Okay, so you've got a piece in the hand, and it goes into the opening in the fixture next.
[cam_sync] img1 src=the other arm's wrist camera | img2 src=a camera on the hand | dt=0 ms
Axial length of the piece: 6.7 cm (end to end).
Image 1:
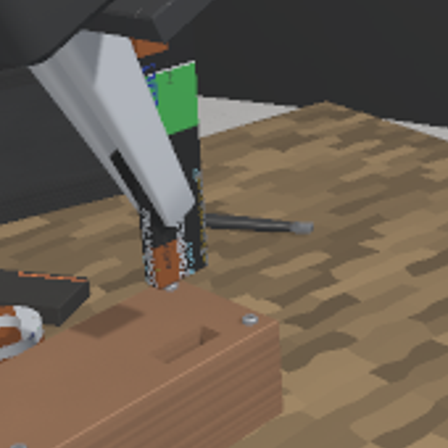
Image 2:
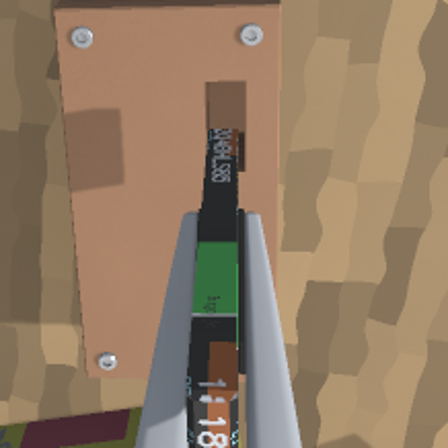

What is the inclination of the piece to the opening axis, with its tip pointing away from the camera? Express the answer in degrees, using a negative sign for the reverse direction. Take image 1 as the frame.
0
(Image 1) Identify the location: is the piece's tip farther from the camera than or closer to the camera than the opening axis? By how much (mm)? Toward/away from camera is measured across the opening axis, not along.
0 mm
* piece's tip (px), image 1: [178, 276]
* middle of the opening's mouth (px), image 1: [184, 344]
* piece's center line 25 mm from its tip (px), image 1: [169, 184]
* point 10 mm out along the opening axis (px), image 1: [181, 310]
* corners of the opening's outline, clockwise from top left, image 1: [147, 354], [201, 324], [221, 334], [167, 364]
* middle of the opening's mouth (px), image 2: [225, 127]
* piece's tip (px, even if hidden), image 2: [223, 170]
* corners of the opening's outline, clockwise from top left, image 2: [204, 81], [245, 81], [245, 171], [206, 171]
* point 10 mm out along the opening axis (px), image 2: [224, 148]
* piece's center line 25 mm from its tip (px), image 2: [220, 243]
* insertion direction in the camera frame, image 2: [0.10, -0.37, 0.92]
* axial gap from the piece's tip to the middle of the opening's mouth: 20 mm
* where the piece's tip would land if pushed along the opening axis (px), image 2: [225, 127]
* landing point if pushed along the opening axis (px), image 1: [184, 344]
